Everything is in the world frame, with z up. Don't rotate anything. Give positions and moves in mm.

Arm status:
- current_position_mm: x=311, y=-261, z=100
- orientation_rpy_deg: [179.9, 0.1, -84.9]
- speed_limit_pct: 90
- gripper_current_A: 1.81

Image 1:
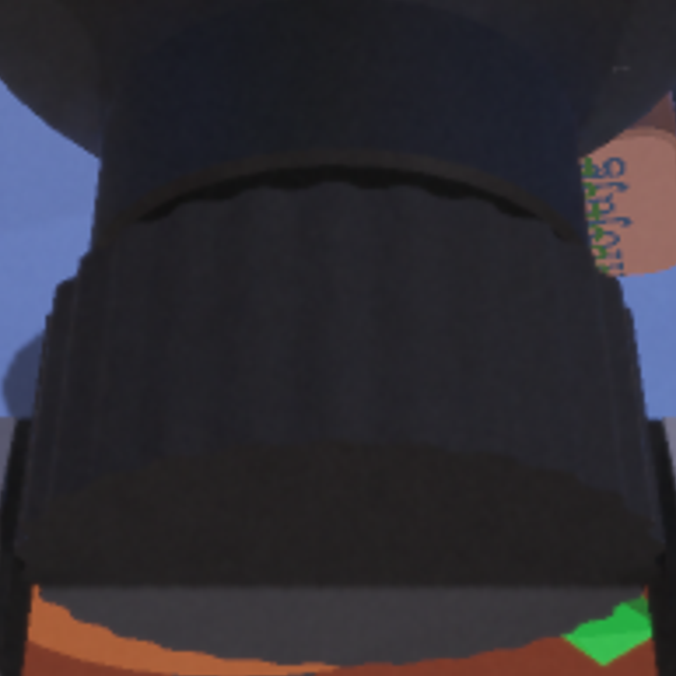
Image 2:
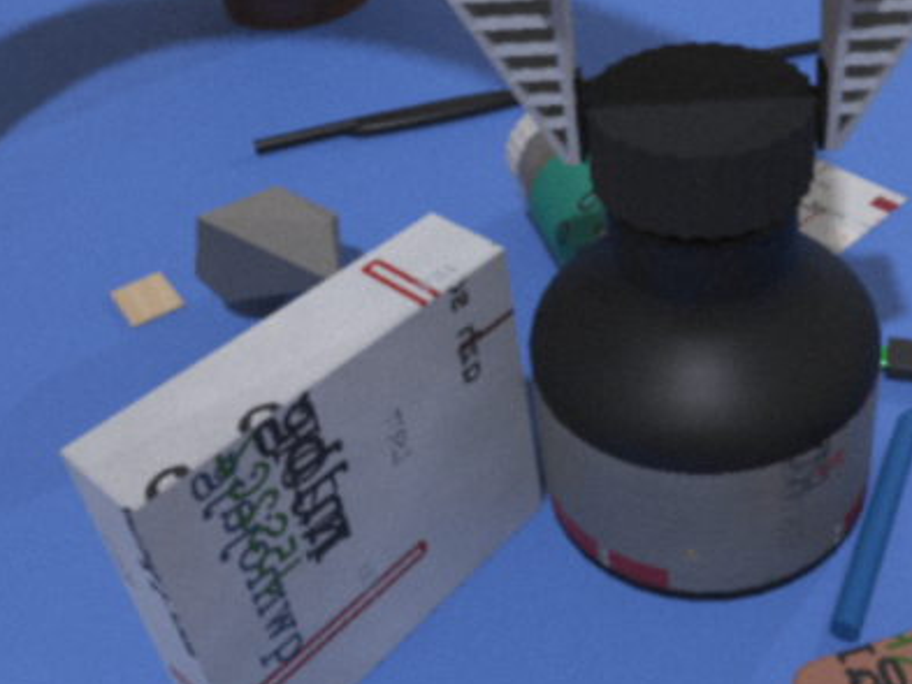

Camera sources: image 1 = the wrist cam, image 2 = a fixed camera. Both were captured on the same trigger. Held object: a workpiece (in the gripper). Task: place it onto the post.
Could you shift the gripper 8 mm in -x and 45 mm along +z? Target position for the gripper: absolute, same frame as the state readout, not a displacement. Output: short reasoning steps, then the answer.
Now at x=311, y=-261, z=100
Move by x=-8, y=0, z=45
x: 311 - 8 = 303
y: -261 + 0 = -261
z: 100 + 45 = 145
Answer: x=303, y=-261, z=145

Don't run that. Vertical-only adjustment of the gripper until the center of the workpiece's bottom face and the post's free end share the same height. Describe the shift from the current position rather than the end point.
x=0, y=0, z=-4
